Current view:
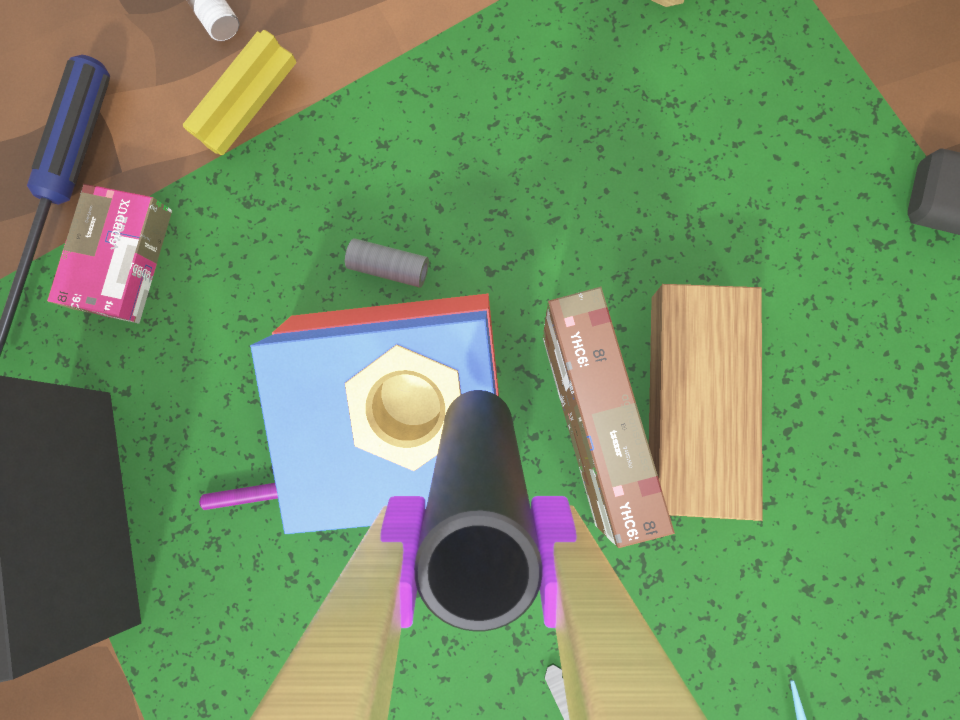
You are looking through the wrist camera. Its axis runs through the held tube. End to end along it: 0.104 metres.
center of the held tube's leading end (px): (478, 423)
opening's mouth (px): (405, 409)
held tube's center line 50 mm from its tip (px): (478, 473)
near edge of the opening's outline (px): (415, 377)
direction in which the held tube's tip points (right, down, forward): [0.00, -0.15, 0.99]
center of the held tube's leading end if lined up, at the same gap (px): (397, 425)
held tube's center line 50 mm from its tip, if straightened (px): (472, 481)
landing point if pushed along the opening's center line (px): (480, 407)

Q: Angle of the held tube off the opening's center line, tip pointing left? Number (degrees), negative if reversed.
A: 1

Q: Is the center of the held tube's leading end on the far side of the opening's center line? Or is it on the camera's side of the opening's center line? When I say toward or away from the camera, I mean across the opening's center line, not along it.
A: camera's side

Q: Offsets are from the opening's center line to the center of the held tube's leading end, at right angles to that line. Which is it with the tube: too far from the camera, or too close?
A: Too close to the camera, 8.8 mm.

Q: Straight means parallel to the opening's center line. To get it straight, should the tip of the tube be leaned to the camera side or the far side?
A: Lean it 3° to the camera side.

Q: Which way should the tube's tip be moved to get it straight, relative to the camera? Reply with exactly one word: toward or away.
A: toward
